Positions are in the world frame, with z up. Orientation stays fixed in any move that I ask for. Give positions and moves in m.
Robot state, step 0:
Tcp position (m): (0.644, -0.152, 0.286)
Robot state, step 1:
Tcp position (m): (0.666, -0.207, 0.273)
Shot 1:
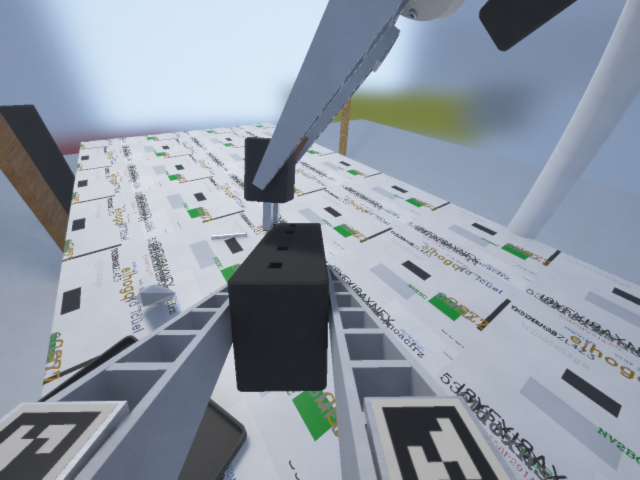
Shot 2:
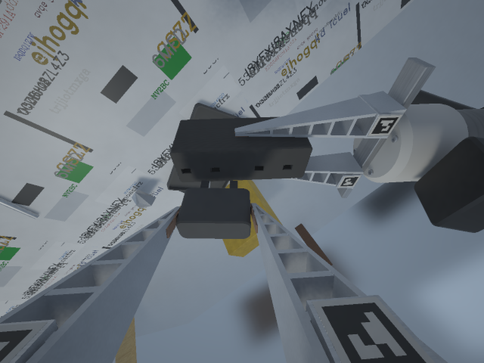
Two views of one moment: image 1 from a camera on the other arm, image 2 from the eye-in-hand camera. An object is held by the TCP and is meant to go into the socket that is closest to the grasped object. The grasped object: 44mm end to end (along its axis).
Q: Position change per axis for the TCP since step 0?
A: (0.022, -0.055, -0.013)
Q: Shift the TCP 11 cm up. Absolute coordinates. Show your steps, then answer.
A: Now at (0.666, -0.207, 0.273)
Move by (0.000, 0.000, 0.110)
x: 0.666 + 0.000 = 0.666
y: -0.207 + 0.000 = -0.207
z: 0.273 + 0.110 = 0.383
Answer: (0.666, -0.207, 0.383)
